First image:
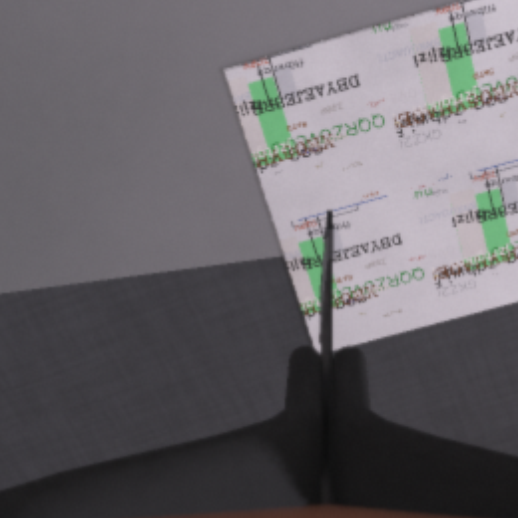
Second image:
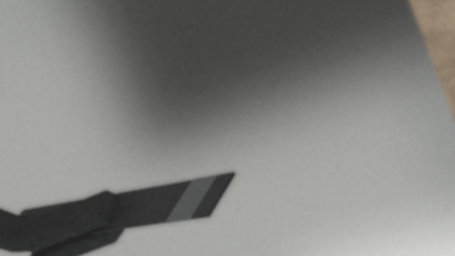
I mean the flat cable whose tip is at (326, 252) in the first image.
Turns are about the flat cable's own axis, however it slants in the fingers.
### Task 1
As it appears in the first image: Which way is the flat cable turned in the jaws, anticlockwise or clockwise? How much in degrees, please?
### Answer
4° clockwise
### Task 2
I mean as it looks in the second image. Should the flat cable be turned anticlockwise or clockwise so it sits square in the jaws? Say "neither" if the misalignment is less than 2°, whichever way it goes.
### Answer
Clockwise
